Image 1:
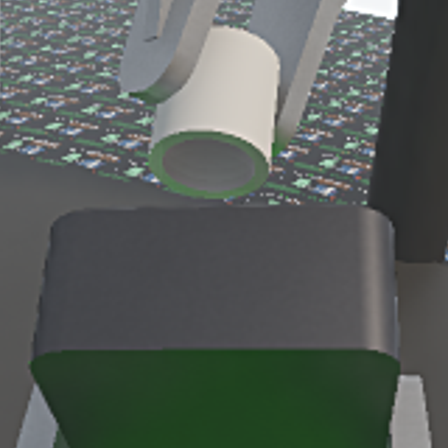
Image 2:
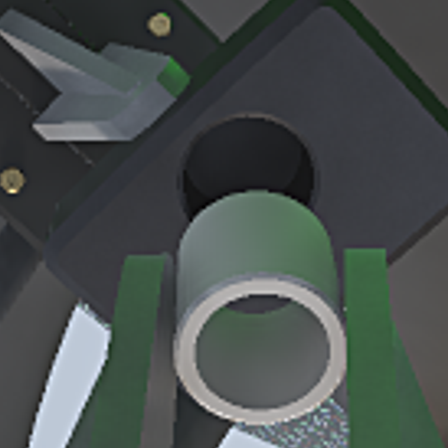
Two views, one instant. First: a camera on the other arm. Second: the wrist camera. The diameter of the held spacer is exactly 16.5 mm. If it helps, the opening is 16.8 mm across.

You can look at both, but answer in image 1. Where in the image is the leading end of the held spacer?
(208, 166)

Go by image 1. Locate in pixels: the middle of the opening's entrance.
(195, 332)

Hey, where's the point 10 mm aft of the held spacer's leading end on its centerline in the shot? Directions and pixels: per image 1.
(216, 108)

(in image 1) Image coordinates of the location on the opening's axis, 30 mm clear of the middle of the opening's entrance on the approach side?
(207, 148)

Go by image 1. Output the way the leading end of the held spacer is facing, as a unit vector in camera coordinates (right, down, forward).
[-0.06, 0.95, -0.31]

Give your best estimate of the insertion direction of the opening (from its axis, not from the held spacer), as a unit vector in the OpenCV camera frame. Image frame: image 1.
[0.00, 0.92, -0.40]

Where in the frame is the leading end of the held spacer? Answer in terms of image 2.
(255, 262)

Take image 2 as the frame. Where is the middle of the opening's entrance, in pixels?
(249, 182)

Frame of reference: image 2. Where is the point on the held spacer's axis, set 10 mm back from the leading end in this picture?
(258, 307)

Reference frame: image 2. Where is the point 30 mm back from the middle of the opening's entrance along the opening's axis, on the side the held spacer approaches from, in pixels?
(266, 264)

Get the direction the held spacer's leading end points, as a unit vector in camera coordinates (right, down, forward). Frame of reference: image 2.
[-0.10, -0.53, 0.84]

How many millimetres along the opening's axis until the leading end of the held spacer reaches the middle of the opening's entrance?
25 mm

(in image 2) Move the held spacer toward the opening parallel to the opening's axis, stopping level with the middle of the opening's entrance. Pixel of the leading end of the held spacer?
(242, 193)

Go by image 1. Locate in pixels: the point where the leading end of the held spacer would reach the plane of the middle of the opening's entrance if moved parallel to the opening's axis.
(198, 325)

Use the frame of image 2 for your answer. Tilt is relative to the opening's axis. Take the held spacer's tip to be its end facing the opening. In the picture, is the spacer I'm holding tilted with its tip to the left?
No

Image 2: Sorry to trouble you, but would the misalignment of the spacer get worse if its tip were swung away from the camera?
No

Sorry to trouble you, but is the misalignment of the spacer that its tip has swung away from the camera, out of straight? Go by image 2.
No

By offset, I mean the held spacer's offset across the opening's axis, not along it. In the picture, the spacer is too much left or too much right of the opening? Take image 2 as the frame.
Too much left

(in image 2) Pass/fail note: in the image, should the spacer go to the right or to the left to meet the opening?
To the right

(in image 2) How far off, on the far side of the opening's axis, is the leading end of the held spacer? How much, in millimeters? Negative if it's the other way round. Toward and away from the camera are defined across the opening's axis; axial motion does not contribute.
1

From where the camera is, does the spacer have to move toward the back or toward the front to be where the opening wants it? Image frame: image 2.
front
